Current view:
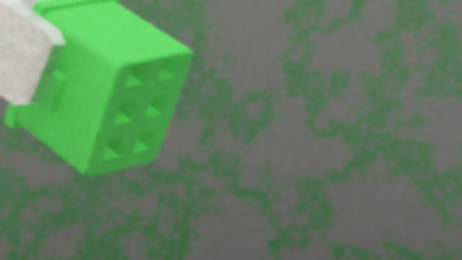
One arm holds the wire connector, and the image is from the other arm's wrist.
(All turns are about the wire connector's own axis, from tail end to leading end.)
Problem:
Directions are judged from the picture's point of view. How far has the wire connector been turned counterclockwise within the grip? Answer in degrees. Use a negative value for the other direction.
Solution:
10
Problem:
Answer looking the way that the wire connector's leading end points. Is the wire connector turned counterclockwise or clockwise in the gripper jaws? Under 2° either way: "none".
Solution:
Clockwise
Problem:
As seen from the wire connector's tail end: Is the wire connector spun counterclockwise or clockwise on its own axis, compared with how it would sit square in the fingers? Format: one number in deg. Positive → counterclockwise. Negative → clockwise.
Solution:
-10
